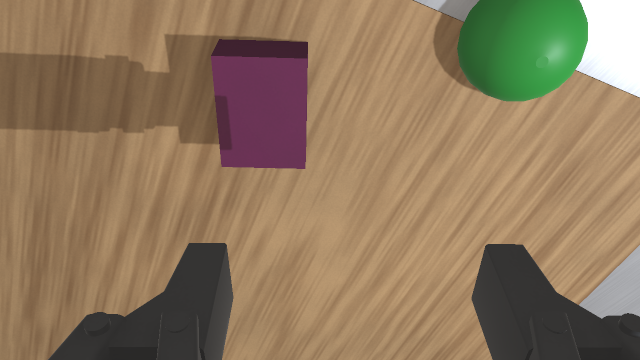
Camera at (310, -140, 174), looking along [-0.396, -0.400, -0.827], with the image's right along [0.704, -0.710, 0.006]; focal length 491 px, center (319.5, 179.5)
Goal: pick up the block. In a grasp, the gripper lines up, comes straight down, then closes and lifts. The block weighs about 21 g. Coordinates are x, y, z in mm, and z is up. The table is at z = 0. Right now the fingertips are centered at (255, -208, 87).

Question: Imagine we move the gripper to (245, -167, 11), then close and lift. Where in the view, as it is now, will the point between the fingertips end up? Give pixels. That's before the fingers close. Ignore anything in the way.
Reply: (239, 71)

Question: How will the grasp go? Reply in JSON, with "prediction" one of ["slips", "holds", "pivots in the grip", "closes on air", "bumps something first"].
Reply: {"prediction": "holds"}

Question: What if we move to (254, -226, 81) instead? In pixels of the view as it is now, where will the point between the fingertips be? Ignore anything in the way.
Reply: (396, 293)

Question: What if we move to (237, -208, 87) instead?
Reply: (303, 308)
